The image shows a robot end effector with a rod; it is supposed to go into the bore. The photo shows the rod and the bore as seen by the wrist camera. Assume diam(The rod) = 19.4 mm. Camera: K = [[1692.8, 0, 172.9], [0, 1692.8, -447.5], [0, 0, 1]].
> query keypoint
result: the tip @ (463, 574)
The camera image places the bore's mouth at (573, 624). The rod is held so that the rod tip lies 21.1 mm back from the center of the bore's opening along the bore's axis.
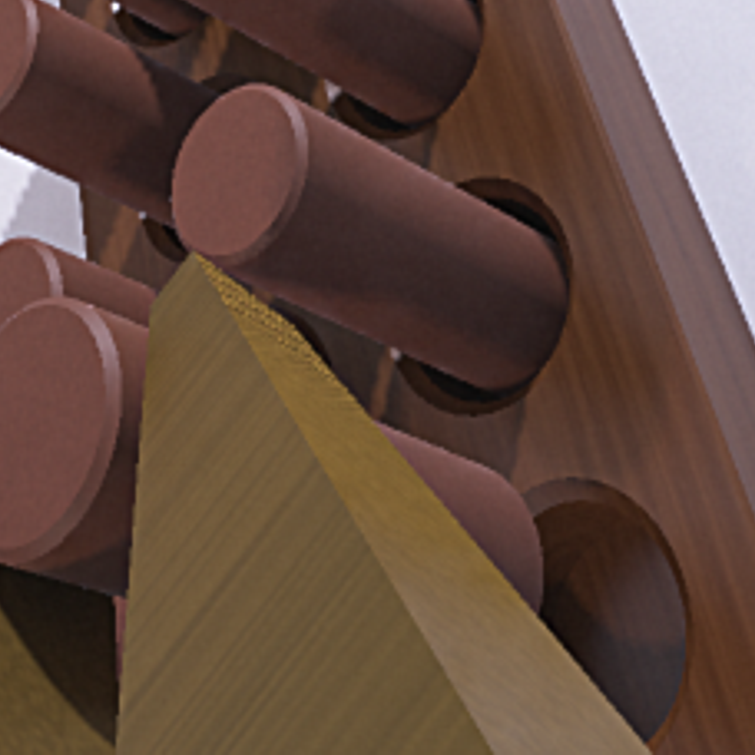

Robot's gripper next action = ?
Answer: It's lined up and straight, so slide it straight in.
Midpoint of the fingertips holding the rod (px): (132, 424)
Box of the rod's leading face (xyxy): [391, 474, 540, 681]
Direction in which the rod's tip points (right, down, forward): [0.67, 0.52, 0.53]
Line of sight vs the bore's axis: 33°
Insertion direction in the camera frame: [0.67, 0.52, 0.53]
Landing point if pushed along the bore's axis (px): (580, 615)
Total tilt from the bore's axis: 0°
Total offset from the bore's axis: 1.3 mm
